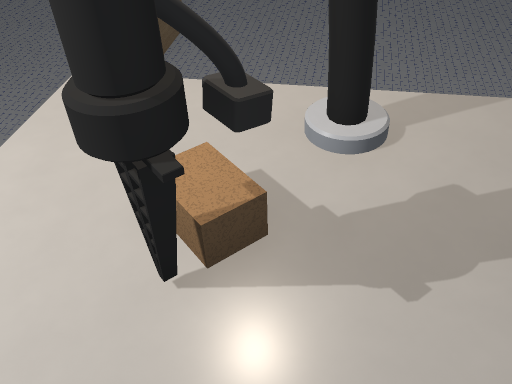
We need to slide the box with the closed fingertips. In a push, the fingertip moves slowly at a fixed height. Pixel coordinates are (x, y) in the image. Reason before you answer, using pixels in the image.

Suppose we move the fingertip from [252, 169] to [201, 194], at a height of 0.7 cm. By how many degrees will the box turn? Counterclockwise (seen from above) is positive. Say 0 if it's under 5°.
Center of mass: [207, 201]
Looking along the push, its line passes 2.9 cm right of the center of mass.
Pushing on the right turns it counterclockwise.
Answer: 21
